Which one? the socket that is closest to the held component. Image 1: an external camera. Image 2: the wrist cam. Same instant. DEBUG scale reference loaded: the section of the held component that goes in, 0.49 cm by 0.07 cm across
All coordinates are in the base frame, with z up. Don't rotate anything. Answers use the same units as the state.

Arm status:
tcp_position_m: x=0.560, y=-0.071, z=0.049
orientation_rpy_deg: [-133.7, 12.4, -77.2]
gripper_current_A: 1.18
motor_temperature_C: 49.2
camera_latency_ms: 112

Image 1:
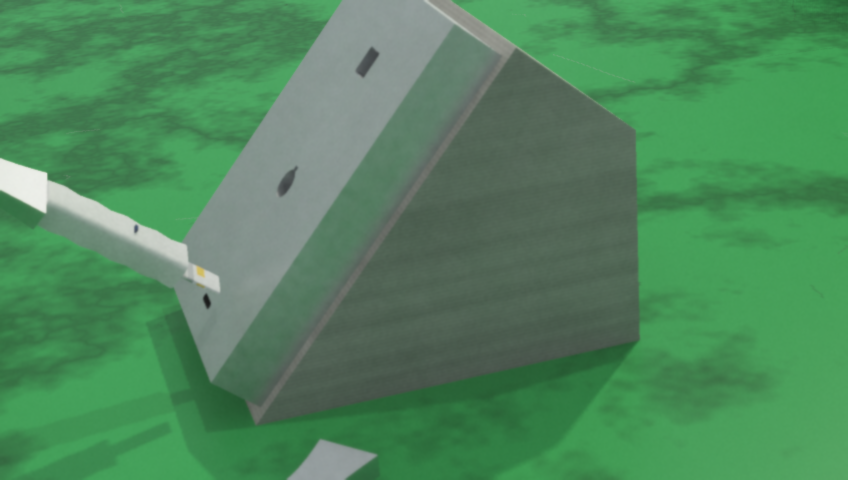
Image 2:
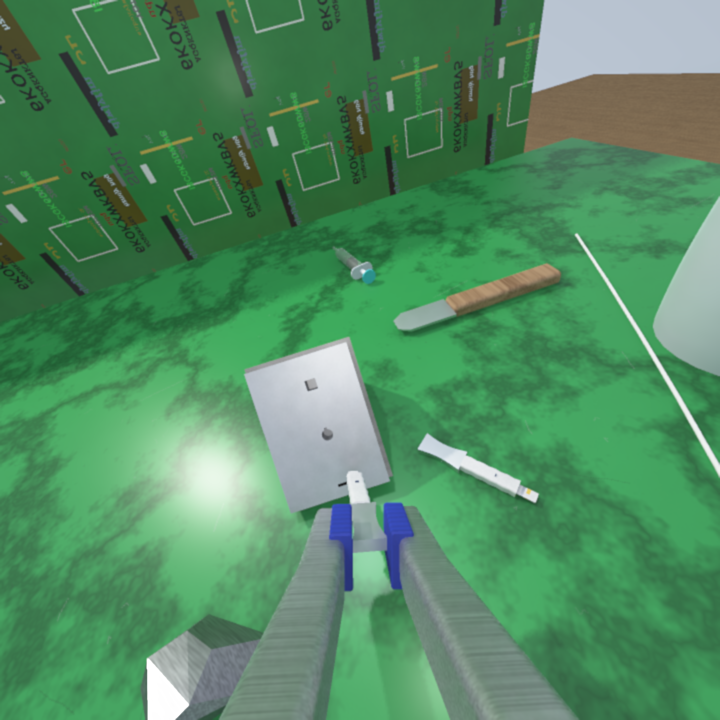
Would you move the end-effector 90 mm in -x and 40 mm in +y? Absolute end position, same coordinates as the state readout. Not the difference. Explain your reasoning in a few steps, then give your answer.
Now at x=0.560, y=-0.071, z=0.049
Move by x=-0.090, y=0.040, z=0.000
x: 0.560 - 0.090 = 0.470
y: -0.071 + 0.040 = -0.031
z: 0.049 + 0.000 = 0.049
Final answer: x=0.470, y=-0.031, z=0.049
